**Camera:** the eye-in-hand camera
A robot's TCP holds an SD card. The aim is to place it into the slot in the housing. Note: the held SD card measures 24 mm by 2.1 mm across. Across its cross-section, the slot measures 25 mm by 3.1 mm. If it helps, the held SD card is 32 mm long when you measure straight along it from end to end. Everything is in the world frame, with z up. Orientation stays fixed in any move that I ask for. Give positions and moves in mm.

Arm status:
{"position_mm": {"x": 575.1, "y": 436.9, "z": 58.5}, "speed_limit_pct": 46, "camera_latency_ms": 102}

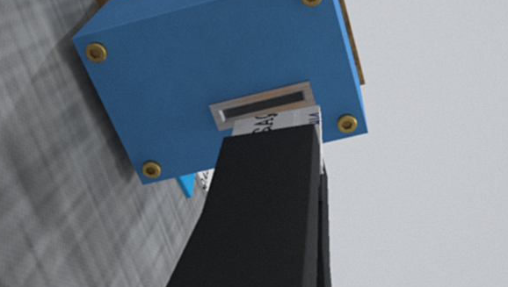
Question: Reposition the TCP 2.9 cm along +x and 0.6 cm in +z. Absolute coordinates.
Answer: {"x": 604.1, "y": 436.9, "z": 64.5}
